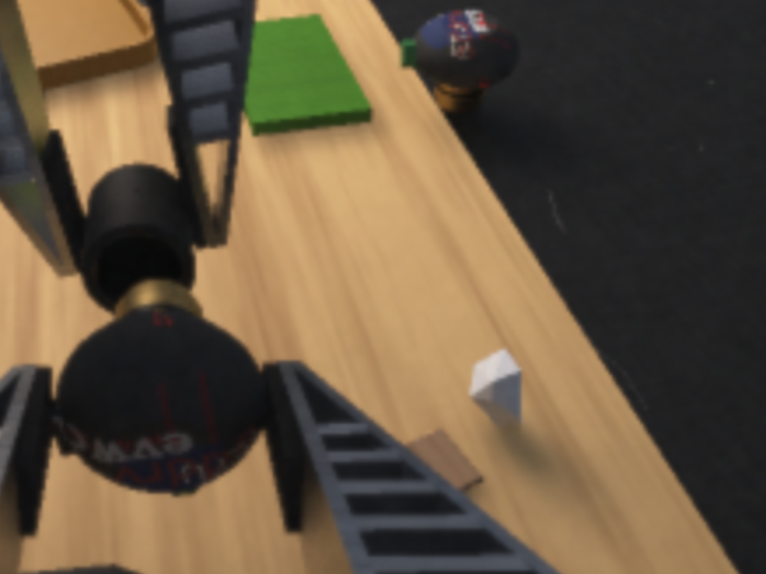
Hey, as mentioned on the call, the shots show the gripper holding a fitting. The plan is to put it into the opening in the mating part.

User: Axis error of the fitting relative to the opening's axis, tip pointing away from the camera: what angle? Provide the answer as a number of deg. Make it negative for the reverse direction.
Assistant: -6.7

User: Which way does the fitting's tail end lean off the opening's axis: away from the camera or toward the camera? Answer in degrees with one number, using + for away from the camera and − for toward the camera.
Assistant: 6.7

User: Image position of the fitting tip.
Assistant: (158, 306)

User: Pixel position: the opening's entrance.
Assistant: (138, 274)

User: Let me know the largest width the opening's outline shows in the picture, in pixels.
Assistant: 86 px

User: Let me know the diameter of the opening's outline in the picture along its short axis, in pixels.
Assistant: 71 px

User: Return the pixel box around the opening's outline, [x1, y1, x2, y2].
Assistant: [95, 237, 181, 309]

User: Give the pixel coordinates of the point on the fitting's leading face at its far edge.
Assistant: (158, 331)

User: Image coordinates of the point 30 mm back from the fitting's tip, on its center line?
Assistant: (161, 442)

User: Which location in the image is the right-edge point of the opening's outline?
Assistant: (181, 273)

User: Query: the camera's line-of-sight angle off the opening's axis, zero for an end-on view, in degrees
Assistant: 35.7°

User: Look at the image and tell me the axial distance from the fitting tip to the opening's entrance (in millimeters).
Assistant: 7.5 mm

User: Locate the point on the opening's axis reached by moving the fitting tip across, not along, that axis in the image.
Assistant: (138, 298)

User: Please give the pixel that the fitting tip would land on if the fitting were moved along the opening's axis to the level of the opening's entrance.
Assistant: (157, 281)
